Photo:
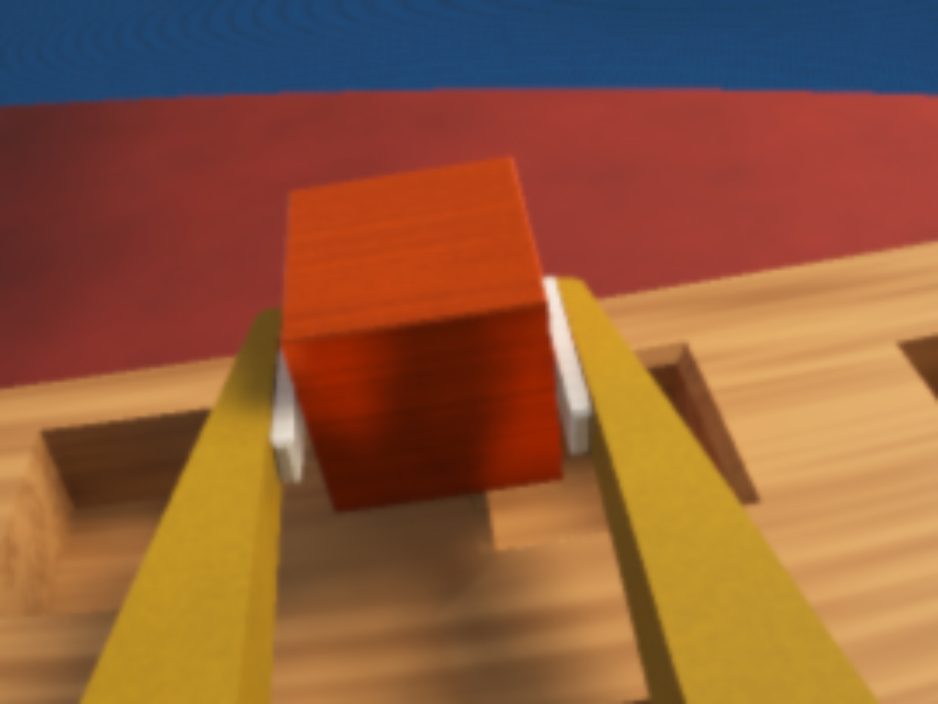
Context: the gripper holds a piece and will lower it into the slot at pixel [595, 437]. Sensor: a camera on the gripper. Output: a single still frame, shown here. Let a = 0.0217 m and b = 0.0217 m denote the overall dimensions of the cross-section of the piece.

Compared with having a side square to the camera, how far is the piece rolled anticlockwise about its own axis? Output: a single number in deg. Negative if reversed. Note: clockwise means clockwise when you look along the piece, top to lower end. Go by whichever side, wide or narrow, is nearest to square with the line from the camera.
-3.3
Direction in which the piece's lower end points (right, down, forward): [0.15, 0.77, 0.62]
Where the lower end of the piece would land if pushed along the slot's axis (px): (443,438)
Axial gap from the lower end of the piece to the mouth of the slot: 2.9 mm

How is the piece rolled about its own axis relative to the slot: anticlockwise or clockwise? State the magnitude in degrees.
Clockwise, 1.2°

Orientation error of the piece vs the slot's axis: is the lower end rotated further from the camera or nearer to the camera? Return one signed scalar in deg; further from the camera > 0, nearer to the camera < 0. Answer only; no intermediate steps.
+7.6

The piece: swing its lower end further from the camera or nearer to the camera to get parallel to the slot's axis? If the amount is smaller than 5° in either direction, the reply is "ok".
Nearer

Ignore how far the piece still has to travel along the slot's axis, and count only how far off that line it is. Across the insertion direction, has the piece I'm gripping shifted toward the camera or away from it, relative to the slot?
It has shifted away from the camera.

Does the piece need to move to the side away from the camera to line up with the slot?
No
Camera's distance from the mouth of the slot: 10.6 cm
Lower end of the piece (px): (439,416)
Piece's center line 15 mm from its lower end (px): (418,305)
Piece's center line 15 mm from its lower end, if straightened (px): (418,292)
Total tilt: 7.6°
